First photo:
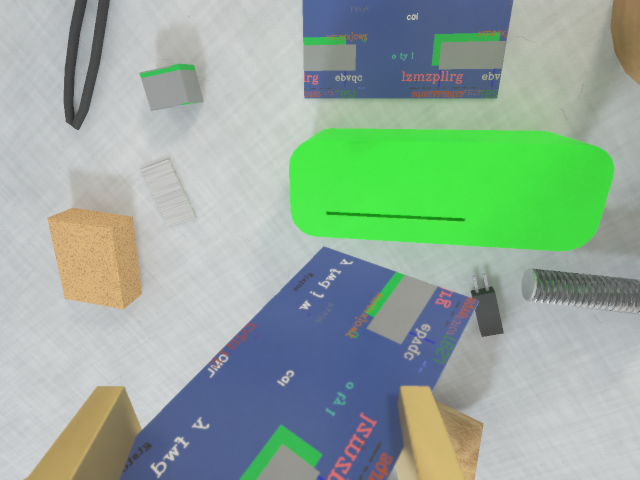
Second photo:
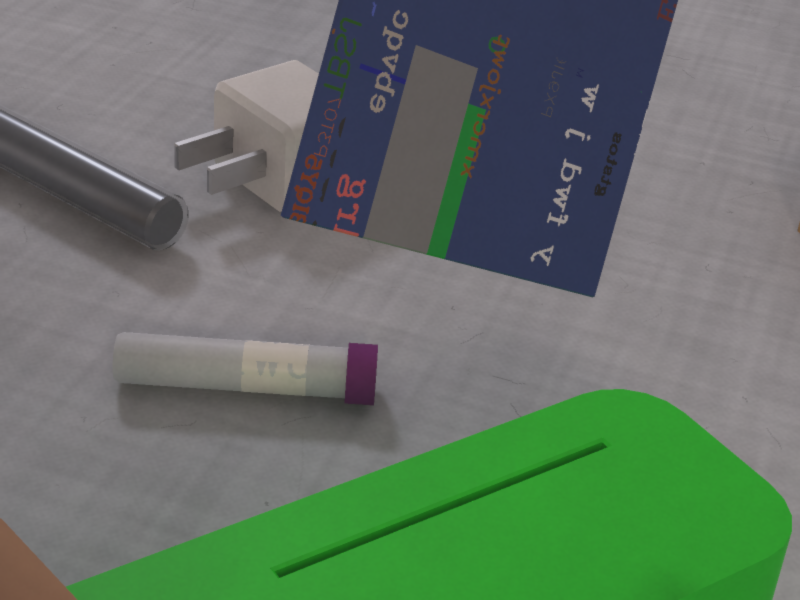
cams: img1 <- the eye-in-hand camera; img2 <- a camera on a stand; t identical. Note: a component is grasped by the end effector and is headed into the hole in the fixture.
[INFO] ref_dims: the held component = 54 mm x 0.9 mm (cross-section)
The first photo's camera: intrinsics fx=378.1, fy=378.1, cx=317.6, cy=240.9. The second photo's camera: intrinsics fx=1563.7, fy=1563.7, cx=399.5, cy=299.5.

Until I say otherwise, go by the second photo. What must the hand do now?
Tilt the component's rear end 9.2 degrees left and 31.8 degrees toward the camera, pivoting on its leading end. Shift the component 3.5 mm right and 4.7 mm toward the camera. Then guide it straight in.
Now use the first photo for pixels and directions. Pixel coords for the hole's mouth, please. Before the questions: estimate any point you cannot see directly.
(393, 216)
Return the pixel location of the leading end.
(392, 270)
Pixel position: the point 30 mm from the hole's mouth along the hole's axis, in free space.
(394, 246)
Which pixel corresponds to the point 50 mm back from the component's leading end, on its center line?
(294, 397)
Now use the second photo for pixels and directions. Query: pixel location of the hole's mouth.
(451, 503)
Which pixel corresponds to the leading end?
(451, 260)
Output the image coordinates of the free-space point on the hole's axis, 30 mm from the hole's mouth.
(472, 324)
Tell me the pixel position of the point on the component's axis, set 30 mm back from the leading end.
(514, 29)
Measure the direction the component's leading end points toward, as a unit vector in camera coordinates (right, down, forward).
[-0.27, 0.96, 0.05]
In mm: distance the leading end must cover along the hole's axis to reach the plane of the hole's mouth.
36.0 mm
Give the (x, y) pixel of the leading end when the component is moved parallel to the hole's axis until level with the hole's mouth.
(428, 477)
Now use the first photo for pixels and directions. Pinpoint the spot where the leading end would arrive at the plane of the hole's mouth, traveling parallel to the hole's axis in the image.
(392, 230)
